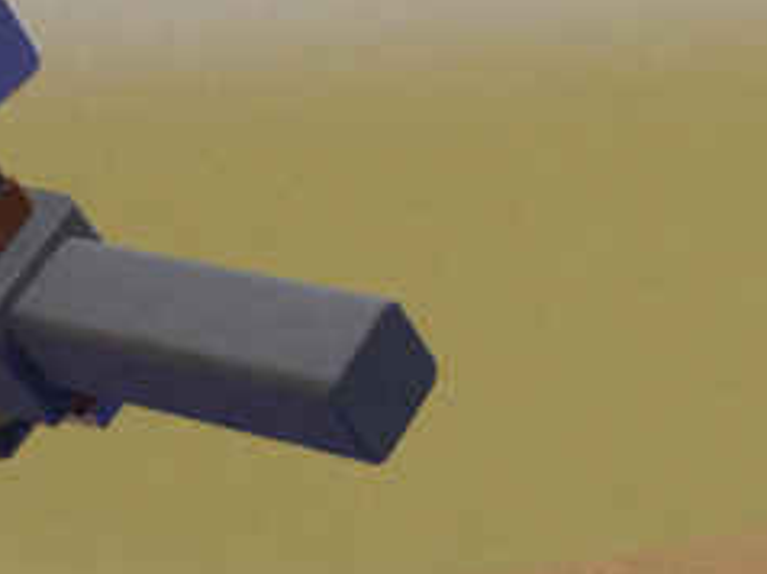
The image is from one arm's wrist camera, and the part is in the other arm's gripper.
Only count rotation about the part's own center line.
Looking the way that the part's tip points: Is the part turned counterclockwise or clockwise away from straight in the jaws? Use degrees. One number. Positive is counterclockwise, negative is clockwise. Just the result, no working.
-3
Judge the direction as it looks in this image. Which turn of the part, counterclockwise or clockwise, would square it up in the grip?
Clockwise
